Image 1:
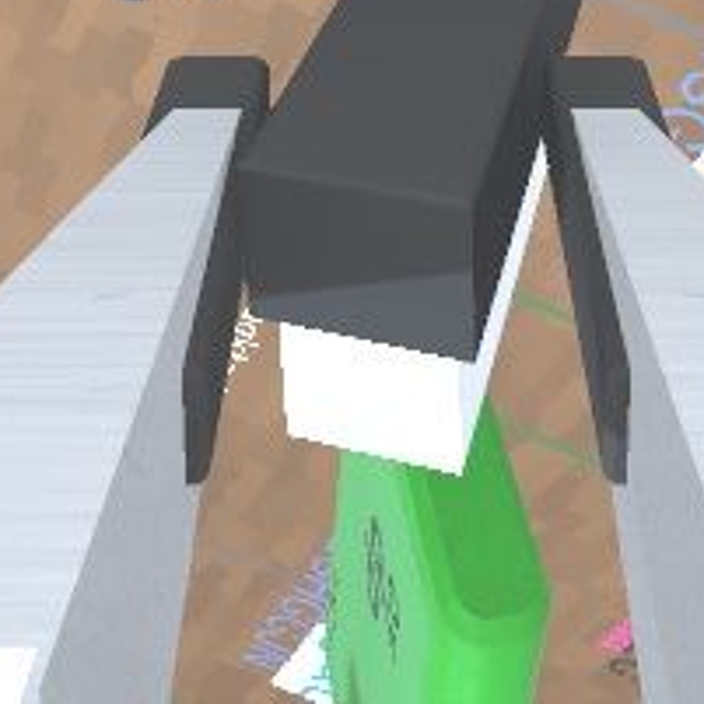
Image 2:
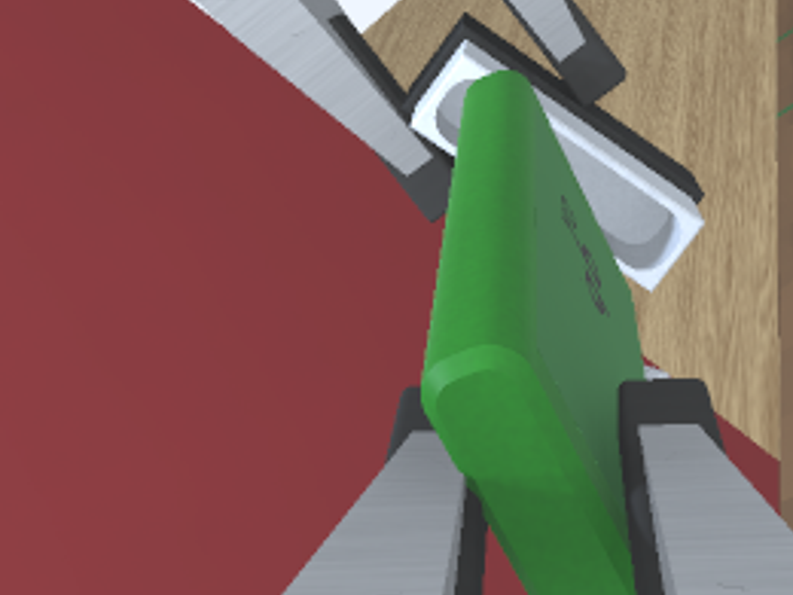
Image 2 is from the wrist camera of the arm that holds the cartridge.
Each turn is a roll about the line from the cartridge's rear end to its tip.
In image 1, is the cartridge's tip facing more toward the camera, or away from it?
toward
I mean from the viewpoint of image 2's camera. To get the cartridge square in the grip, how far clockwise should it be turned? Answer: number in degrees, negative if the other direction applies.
+23
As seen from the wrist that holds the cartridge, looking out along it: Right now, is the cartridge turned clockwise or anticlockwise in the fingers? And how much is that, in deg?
23 degrees anticlockwise
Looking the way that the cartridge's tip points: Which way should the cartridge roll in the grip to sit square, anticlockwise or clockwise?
clockwise
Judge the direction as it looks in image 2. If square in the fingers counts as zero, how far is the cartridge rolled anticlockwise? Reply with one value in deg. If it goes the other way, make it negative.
+23
